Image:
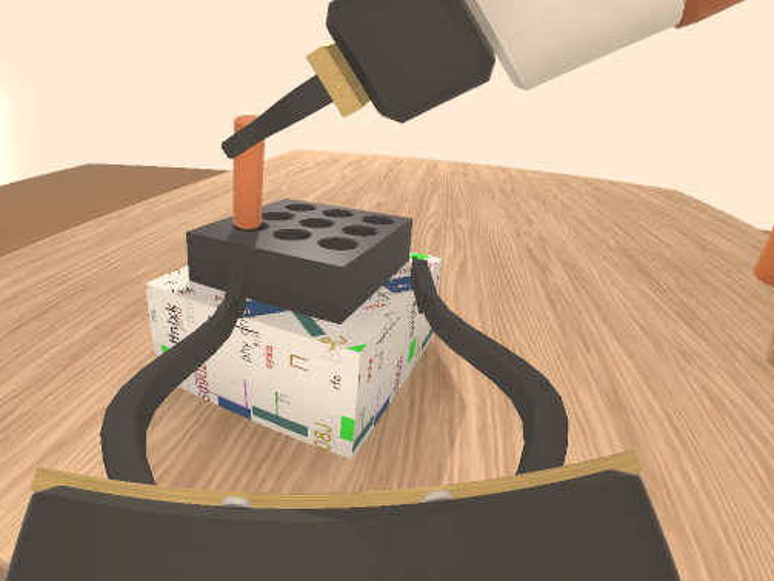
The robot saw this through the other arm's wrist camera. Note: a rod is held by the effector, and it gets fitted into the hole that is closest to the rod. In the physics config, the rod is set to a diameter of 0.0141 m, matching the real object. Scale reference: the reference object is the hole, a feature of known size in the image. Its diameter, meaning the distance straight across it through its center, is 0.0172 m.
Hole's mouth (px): (250, 226)
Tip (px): (247, 221)
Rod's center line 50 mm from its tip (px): (249, 124)
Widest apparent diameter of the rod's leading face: 28 px
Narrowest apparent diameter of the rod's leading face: 15 px
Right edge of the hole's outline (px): (267, 226)
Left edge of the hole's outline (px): (233, 226)
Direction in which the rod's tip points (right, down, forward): [-0.12, 0.84, 0.53]
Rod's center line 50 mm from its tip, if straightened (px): (247, 119)
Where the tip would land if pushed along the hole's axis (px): (247, 227)
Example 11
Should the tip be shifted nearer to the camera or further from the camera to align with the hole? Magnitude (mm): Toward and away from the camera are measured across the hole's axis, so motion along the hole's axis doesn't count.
Unclear from this view: probably between 2.0 mm nearer and 10.0 mm further. A closer look or another angle would help.
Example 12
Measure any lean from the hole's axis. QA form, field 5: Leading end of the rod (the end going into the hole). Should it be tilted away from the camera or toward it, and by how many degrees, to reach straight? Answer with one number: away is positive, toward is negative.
-16°
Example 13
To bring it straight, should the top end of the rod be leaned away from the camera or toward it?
Lean it 16 degrees away from the camera.
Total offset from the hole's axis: 2.6 mm
